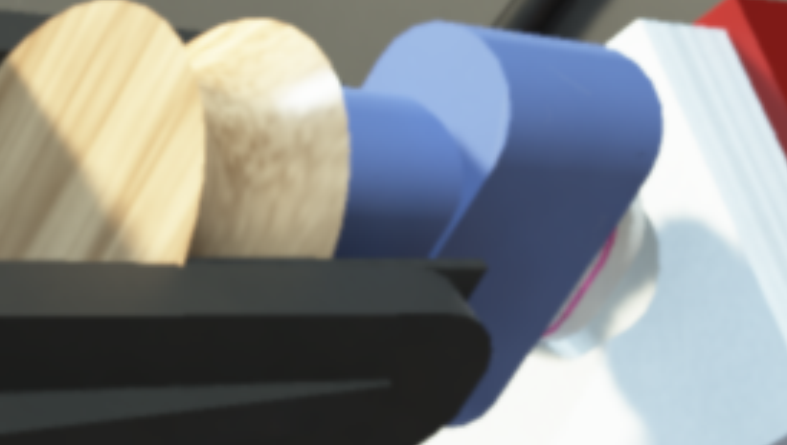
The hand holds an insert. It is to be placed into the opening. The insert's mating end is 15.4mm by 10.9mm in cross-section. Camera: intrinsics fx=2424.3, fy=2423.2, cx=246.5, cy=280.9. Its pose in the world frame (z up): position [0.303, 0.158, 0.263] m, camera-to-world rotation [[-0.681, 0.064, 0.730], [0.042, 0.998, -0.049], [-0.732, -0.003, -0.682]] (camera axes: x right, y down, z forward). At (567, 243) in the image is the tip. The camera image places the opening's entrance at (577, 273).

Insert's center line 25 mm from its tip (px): (351, 235)
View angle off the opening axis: 39°
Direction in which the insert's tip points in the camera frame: [0.66, 0.01, 0.75]
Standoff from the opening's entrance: 5 mm
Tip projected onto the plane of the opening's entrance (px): (612, 244)
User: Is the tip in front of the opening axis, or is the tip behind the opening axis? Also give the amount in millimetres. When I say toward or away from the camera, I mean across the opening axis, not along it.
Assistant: In front, 3 mm
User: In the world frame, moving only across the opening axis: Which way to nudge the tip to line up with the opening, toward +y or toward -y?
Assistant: +y
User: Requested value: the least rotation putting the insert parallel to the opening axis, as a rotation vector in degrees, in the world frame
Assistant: [0, 6, 0]
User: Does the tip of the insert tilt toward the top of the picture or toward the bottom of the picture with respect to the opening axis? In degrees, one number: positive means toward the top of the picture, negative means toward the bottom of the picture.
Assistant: 0
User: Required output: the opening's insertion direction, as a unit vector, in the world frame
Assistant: [0.00, 0.00, -1.00]
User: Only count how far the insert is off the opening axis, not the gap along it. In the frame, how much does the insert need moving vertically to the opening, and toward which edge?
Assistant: 2 mm, toward the bottom edge
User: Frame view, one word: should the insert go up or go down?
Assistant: down
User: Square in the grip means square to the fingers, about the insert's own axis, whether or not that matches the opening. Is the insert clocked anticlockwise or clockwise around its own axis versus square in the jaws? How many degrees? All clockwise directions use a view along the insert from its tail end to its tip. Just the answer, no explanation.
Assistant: Anticlockwise, 4°
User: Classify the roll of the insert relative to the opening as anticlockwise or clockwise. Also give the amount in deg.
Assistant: Anticlockwise, 23°
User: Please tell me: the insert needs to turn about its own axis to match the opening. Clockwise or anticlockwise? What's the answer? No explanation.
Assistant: Clockwise
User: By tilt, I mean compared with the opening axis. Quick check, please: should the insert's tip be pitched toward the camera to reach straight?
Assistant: Yes
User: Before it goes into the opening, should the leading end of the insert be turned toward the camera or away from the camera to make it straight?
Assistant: toward
